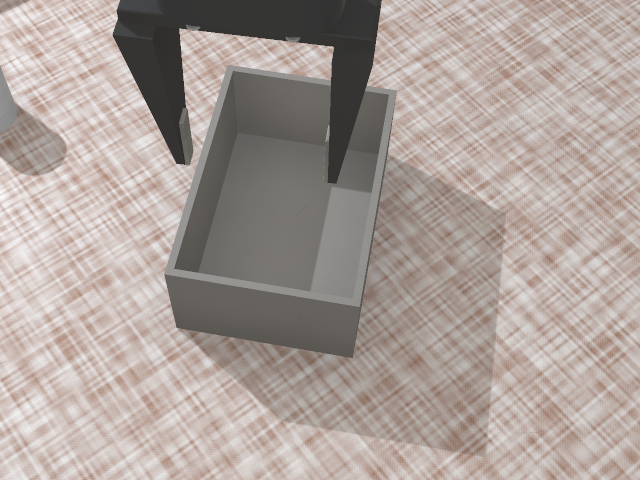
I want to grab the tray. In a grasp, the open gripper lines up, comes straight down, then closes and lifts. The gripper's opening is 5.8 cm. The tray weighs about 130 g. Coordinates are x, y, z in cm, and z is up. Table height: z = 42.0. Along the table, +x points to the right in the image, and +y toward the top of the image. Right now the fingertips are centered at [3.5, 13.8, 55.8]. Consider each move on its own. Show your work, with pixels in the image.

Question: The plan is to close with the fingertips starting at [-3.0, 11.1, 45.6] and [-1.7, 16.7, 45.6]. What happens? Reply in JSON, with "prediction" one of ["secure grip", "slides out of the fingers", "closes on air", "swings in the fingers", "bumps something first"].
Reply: Open fingertips: [133, 328] and [168, 234]
Their height above the table: 3.6 cm
Way in: clear.
Between the pads: nothing. They close 0.6 cm to the side of it.
Answer: {"prediction": "closes on air"}

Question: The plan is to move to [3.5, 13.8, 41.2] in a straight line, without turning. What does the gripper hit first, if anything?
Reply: Path of the gripper's tip: [258, 166] to [265, 320]
Height above the table: 13.8 cm to -0.8 cm
After 13.2 cm, a finger hits the tray at [178, 269].
Answer: The tray

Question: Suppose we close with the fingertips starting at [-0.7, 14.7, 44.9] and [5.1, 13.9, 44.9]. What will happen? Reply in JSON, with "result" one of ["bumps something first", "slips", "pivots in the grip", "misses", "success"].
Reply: Open fingertips: [185, 274] and [293, 288]
Their height above the table: 2.9 cm
Way in: a finger hits the tray at [178, 237].
Answer: {"result": "bumps something first"}

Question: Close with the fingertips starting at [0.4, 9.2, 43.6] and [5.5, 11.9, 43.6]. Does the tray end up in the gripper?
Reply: Open fingertips: [200, 379] and [300, 333]
Their height above the table: 1.6 cm
Way in: a finger hits the tray at [307, 298].
Answer: No
